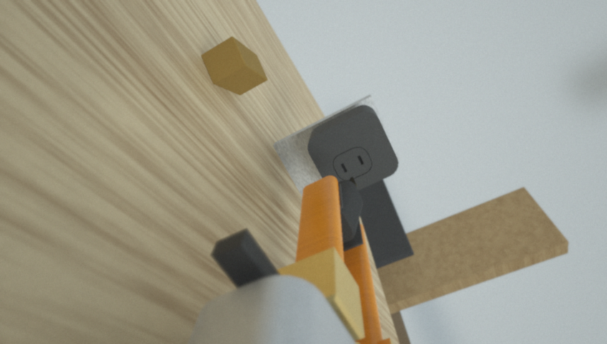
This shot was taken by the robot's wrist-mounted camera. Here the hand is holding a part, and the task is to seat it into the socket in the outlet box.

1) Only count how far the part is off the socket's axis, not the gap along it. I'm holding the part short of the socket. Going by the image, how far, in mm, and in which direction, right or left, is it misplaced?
6 mm, left
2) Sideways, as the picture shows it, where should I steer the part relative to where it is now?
Further right
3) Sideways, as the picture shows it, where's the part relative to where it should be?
Too far left
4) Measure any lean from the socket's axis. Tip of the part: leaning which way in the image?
Right
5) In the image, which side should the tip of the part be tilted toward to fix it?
Left
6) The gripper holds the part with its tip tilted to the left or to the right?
The tip is tilted to the right.
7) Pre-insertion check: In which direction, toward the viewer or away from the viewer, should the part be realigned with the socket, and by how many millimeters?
Toward the viewer, 2 mm
